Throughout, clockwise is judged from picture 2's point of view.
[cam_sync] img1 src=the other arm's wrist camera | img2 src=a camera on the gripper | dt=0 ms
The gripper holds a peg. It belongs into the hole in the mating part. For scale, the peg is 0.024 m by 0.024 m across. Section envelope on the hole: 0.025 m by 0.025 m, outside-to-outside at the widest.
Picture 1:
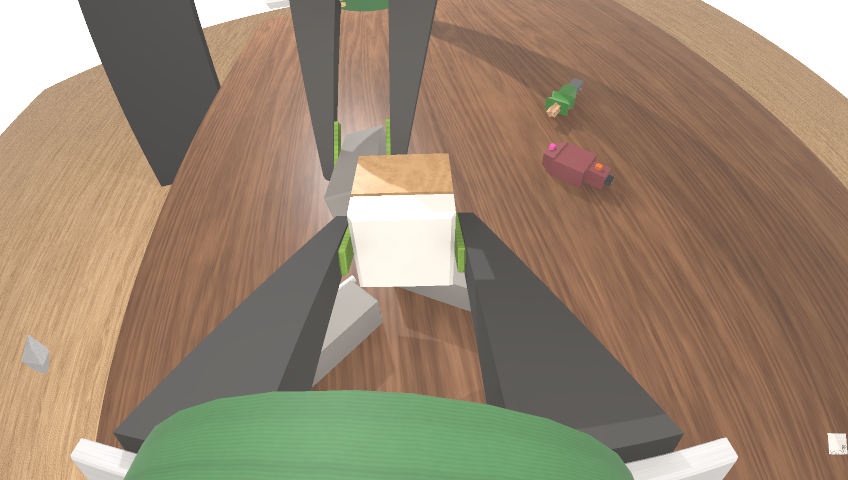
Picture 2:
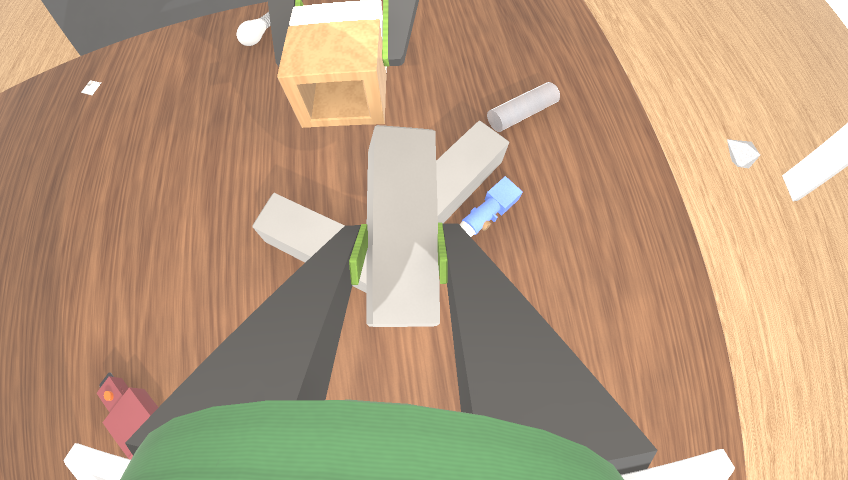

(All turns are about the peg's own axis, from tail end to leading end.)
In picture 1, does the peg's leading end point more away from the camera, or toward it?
Toward
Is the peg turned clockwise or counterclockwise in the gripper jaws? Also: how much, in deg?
Clockwise, 13°
